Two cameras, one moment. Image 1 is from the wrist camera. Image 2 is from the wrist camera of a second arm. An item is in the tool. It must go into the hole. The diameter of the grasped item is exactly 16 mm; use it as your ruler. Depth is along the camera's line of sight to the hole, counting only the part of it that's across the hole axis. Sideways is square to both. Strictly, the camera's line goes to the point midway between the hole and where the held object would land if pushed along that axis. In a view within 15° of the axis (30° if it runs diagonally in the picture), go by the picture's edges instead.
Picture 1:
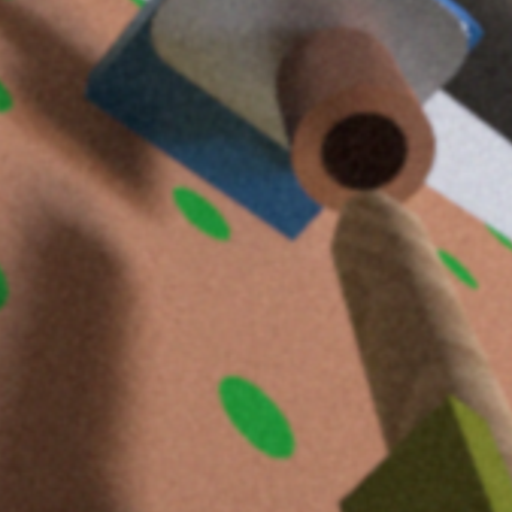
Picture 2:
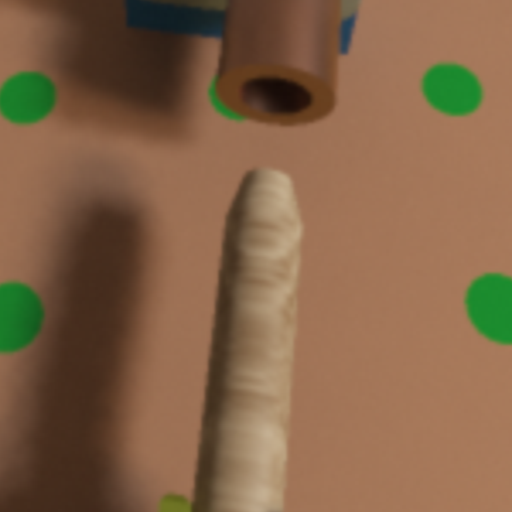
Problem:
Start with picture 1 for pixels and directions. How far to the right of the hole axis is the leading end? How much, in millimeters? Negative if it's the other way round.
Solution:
-3.5

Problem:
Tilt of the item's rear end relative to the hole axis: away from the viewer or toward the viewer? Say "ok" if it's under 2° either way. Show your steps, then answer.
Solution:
If it were straight, the item would be seen about 32° from end-on
It's seen about 32° from end-on
Its rear end leans 32 - 32 = 0°
Final answer: ok
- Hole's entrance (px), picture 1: [364, 152]
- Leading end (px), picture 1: [368, 216]
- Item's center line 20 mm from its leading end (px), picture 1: [393, 283]
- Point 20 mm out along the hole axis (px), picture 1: [385, 204]
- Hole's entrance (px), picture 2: [275, 96]
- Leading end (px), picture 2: [267, 179]
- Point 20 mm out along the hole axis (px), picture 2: [267, 179]
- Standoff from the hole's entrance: 18.1 mm
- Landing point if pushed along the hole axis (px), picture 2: [274, 105]
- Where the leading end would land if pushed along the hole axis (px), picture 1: [350, 168]
